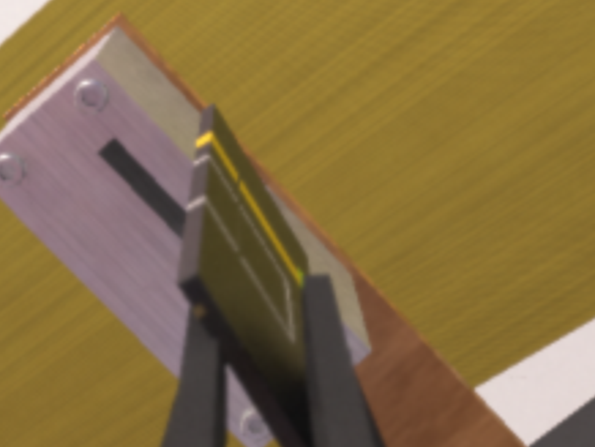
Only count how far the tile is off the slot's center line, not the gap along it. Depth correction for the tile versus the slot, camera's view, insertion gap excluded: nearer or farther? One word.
farther
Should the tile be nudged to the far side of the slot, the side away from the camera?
Yes
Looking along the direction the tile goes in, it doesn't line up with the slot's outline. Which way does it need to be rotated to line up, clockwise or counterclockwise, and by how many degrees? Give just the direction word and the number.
counterclockwise 11
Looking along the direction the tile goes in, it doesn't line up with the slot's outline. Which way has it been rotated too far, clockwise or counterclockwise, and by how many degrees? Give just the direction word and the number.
clockwise 11
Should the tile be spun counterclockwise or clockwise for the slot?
Counterclockwise
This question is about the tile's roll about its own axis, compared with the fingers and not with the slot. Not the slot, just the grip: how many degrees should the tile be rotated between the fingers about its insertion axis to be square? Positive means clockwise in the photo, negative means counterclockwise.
27°
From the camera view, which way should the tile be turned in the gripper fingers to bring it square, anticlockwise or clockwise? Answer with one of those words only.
clockwise
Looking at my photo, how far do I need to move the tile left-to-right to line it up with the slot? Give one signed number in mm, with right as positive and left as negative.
-16.6 mm
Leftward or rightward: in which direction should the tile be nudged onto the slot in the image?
Leftward
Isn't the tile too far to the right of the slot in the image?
Yes
